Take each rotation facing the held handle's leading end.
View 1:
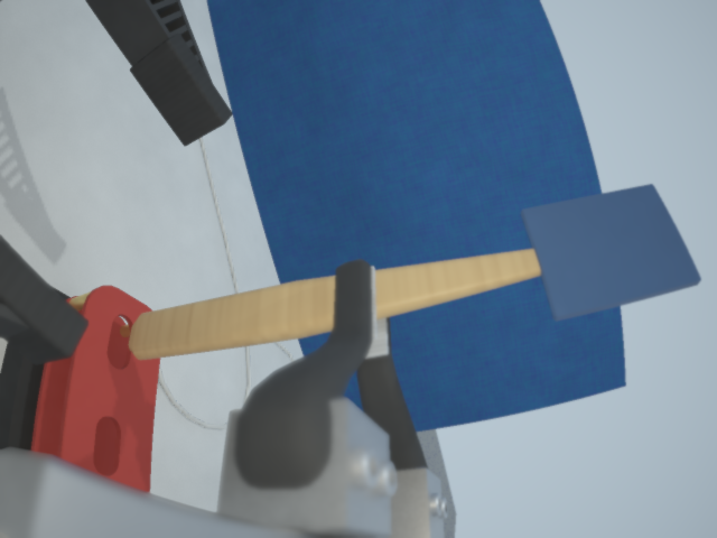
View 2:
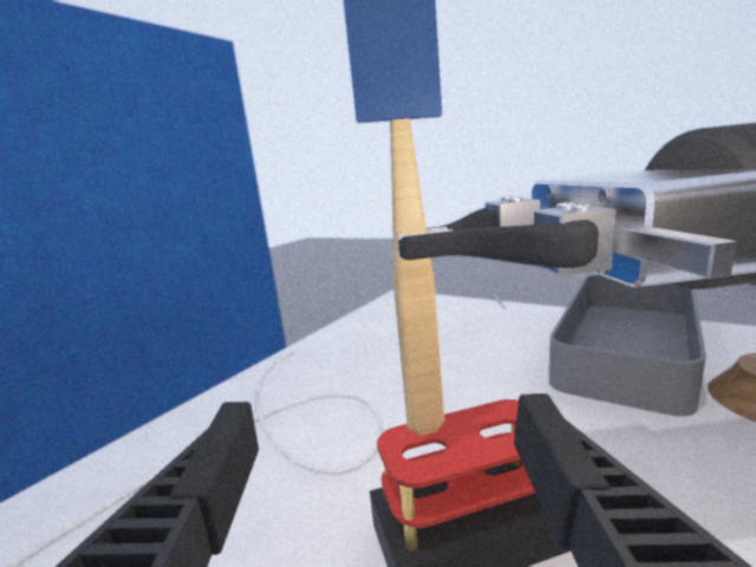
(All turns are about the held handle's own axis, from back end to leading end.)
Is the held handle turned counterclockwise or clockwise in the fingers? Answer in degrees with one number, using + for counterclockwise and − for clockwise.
-8

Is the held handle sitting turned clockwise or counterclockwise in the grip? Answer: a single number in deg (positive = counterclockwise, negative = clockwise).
-8
